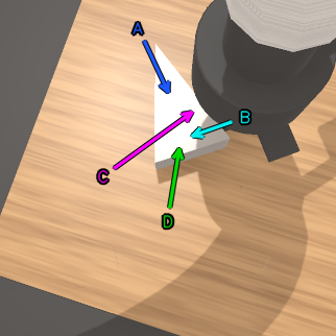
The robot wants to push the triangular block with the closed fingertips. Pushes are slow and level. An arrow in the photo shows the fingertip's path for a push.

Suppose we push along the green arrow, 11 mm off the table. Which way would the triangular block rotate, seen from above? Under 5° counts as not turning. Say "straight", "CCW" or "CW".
straight
